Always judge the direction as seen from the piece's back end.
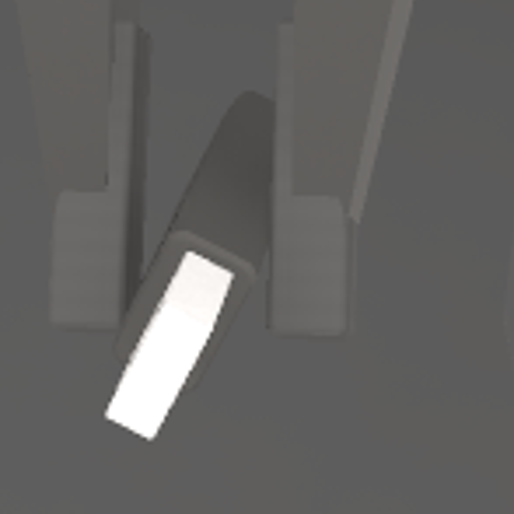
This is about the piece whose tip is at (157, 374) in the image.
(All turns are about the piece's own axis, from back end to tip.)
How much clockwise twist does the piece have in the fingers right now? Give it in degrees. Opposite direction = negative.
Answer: -28

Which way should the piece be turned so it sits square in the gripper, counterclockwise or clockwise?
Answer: Clockwise
